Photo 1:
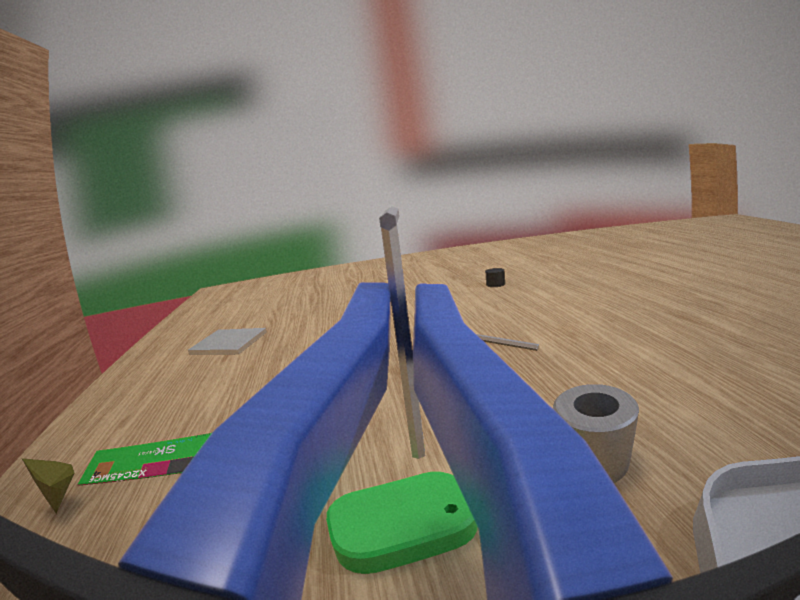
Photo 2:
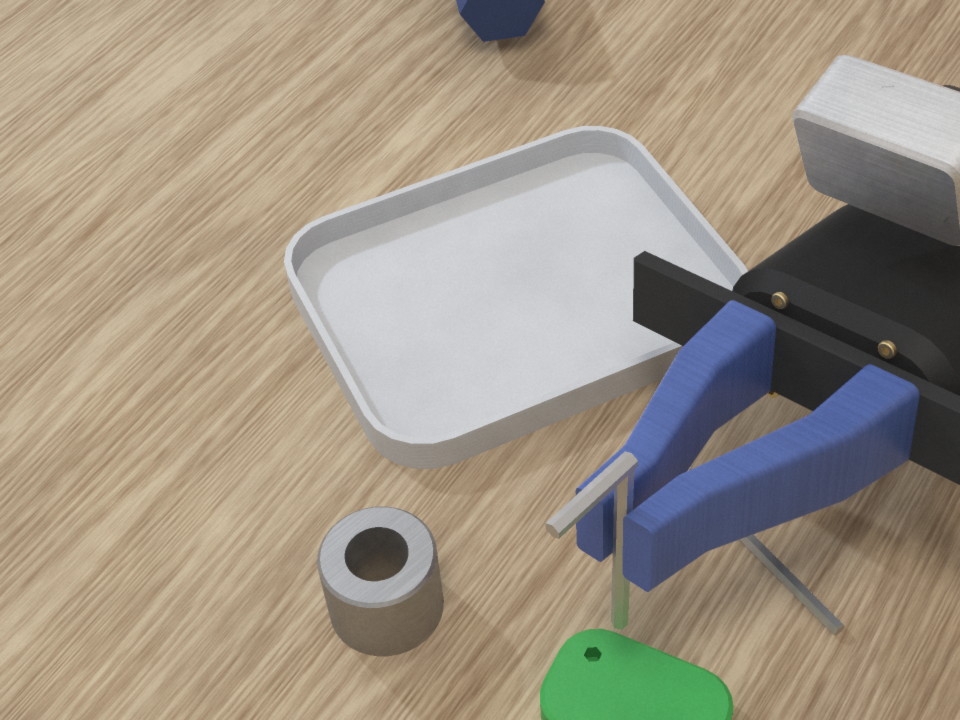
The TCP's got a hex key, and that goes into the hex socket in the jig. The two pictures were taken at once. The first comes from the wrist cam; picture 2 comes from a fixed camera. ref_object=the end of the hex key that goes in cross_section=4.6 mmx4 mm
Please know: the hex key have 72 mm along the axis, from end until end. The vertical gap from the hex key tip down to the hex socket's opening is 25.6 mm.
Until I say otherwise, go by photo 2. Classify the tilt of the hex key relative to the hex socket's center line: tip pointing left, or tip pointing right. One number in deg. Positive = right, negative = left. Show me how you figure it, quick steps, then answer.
Tip at [619, 623]
50 mm back along its center line: [623, 515]
If it were straight, that would be at [623, 515]
The difference has a component of 0.0 px right
At about 4.2 px/mm, that's 0.0 / 4.2 = 0.0 mm
Its rear end leans asin(0.0 / 50) = 0° that way
Answer: 0

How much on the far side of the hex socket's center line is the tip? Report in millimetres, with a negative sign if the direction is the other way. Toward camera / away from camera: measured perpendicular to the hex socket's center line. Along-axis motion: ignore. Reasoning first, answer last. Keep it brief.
Photo 2: tip at [619, 623], hex socket at [592, 654]
Photo 1: tip at [418, 455], hex socket at [451, 508]
Let g be the gap along the axis, d the offset away from photo 2's camera, and s the offset to the right in photo 2
s ≈ 7.1 mm
In photo 2 it looks 8.3 mm out along the axis: 0.49 g + 0.87 d - 0.01 s = 8.3
In photo 1 it looks 17.4 mm out along the axis: 0.71 g - 0.53 d - 0.47 s = 17.4
Solving: g = 25.6 mm, d = -4.8 mm
Answer: -4.8

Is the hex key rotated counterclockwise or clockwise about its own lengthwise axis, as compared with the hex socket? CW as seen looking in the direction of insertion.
clockwise
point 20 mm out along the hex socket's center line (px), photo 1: [447, 464]
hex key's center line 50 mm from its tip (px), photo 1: [398, 297]
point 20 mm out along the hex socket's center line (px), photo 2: [593, 617]
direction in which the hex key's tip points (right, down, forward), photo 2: [0.05, 0.65, 0.76]
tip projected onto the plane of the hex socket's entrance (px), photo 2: [617, 670]
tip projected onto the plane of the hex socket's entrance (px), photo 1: [426, 512]
